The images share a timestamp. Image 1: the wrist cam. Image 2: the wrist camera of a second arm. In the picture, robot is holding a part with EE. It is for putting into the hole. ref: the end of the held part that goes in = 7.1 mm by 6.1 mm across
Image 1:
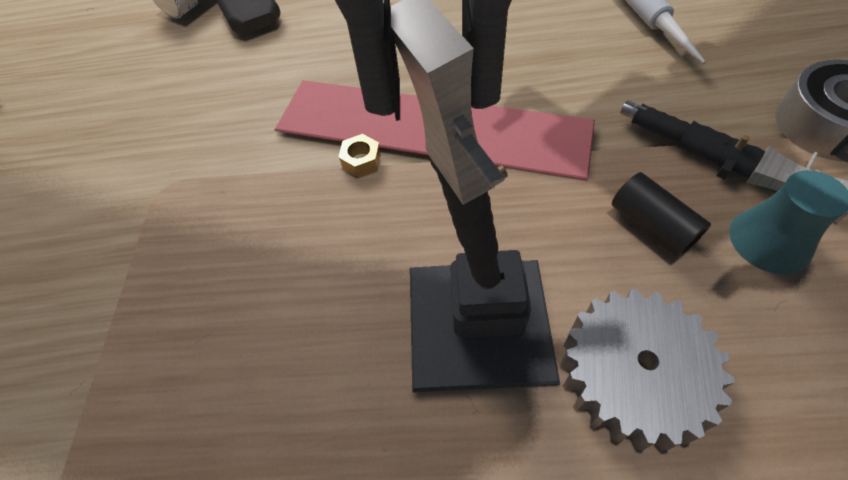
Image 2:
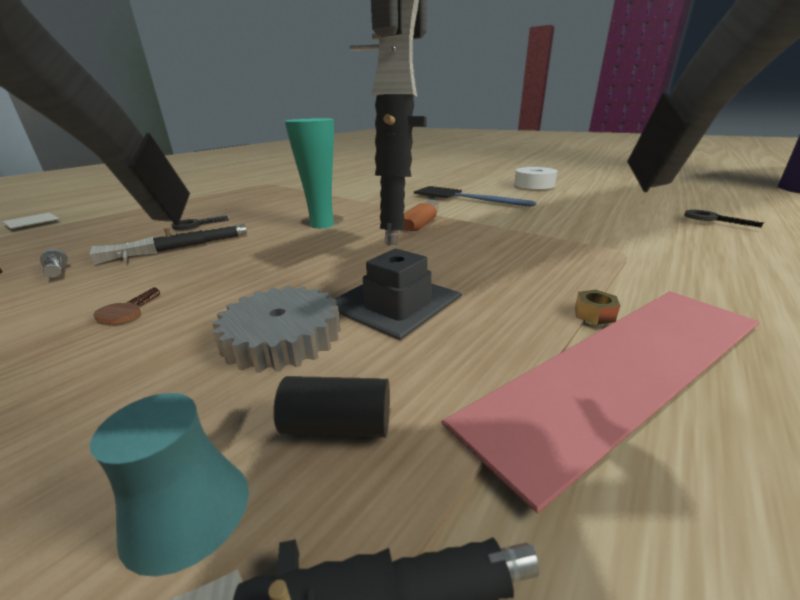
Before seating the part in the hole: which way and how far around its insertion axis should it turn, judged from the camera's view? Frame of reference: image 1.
clockwise 24°
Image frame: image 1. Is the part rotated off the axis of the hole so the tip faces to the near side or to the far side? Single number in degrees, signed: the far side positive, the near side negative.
5
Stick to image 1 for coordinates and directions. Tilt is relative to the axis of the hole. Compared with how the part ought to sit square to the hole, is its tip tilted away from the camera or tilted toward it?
Away from the camera
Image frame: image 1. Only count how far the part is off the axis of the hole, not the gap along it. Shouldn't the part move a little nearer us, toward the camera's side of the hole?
No
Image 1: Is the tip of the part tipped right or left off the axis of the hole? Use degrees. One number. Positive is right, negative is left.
8
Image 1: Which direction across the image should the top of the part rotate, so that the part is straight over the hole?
Right
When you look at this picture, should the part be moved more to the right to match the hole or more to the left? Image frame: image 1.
right
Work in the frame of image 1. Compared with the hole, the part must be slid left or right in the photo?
Right
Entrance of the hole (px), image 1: (490, 276)
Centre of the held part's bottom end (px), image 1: (487, 280)
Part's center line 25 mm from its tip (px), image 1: (478, 243)
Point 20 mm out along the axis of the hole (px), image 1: (494, 244)
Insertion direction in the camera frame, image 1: [0.06, 0.53, 0.84]
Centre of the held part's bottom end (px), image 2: (391, 243)
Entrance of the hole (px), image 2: (396, 259)
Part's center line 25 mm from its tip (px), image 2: (392, 185)
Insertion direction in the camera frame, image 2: [0.02, 0.88, 0.48]
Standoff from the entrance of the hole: 5.7 mm
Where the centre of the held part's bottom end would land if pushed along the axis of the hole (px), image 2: (391, 255)
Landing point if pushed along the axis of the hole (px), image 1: (486, 289)
